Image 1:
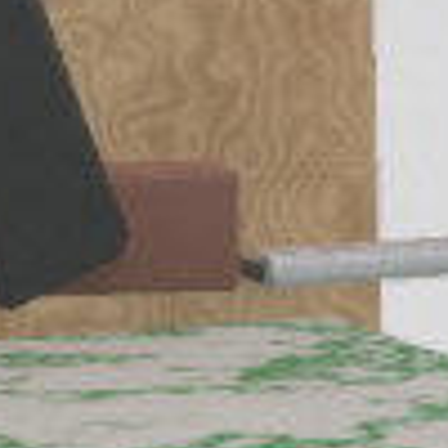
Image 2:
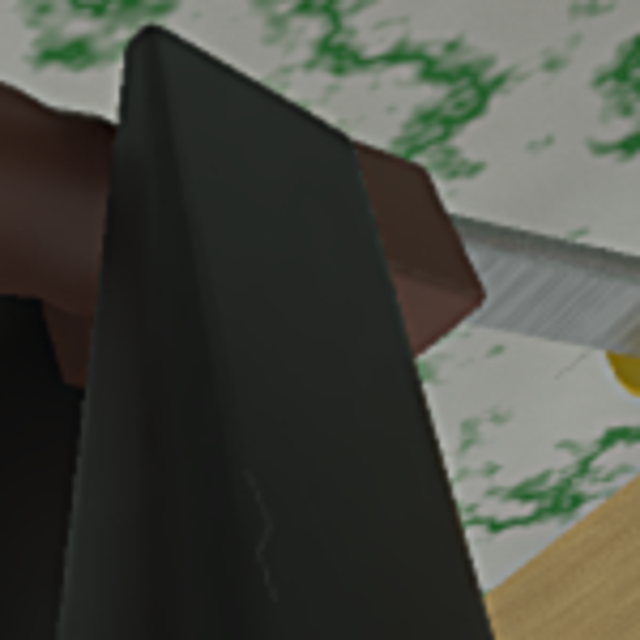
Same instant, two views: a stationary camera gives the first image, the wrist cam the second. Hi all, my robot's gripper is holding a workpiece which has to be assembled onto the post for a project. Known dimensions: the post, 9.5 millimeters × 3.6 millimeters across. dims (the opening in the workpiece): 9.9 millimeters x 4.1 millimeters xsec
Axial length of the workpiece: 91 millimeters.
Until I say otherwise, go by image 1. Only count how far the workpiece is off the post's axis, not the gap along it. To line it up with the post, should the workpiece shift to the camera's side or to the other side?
the other side
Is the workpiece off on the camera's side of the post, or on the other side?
the camera's side
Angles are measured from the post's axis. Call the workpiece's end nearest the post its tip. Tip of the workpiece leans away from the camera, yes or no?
No
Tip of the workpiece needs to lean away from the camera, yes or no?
Yes
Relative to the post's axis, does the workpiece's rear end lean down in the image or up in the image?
Up
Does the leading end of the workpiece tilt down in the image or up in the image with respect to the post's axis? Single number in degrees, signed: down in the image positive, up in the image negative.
2
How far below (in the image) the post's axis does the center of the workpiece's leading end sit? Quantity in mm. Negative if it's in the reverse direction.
-5.3
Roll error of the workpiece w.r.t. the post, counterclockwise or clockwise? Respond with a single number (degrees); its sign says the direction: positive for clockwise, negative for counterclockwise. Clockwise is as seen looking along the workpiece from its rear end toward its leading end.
0
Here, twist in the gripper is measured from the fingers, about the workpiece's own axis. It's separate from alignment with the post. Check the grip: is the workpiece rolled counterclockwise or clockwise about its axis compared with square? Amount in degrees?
0°
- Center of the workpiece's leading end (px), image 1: (223, 223)
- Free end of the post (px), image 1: (251, 270)
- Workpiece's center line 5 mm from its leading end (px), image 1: (177, 224)
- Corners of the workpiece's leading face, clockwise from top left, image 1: (206, 157), (239, 170), (240, 291), (207, 273)
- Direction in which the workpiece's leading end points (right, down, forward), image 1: [0.99, -0.05, 0.11]
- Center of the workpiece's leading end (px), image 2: (367, 303)
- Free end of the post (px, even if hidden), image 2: (375, 252)
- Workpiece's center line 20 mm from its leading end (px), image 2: (169, 243)
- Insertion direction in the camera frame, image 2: [0.84, 0.21, 0.51]
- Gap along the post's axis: 3.1 mm
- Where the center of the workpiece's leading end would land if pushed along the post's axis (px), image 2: (399, 310)
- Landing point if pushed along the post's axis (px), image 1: (250, 221)
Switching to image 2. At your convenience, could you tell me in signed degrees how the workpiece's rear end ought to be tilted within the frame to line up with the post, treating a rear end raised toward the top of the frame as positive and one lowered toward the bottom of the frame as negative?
-4°
